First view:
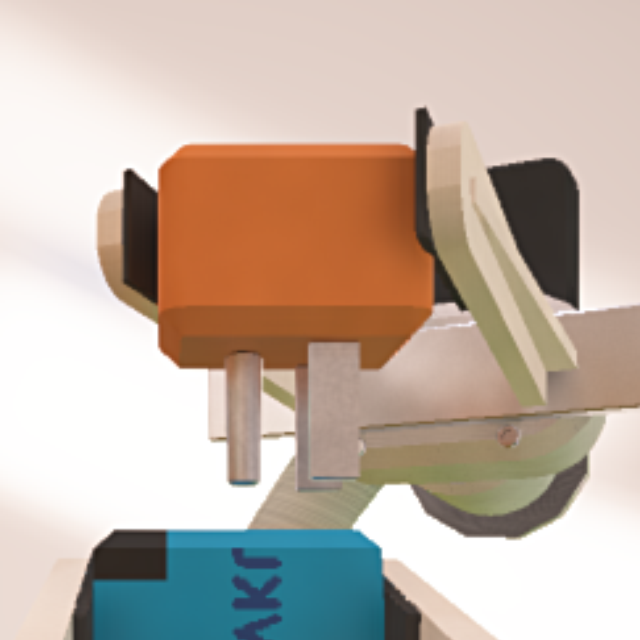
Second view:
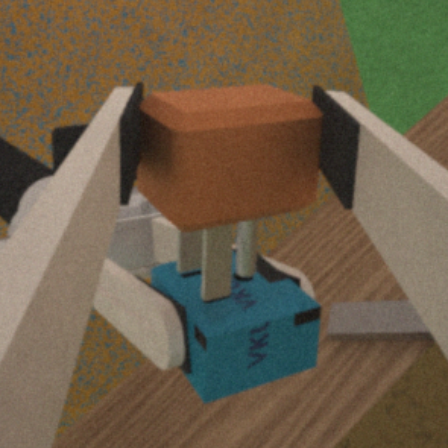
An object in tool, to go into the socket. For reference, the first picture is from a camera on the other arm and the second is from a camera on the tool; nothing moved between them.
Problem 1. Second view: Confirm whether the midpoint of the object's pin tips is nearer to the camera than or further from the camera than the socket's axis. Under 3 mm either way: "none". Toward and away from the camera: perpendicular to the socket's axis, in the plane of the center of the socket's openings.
nearer
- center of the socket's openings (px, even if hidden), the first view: [249, 539]
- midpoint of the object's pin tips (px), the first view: [287, 486]
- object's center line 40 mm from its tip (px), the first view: [286, 191]
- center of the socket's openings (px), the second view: [222, 281]
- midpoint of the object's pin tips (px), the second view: [222, 278]
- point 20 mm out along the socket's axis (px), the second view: [225, 207]
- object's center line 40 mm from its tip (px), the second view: [229, 107]
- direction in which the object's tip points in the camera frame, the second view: [-0.02, 0.97, 0.25]
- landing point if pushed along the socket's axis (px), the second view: [221, 309]
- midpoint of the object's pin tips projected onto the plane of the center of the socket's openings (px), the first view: [288, 545]
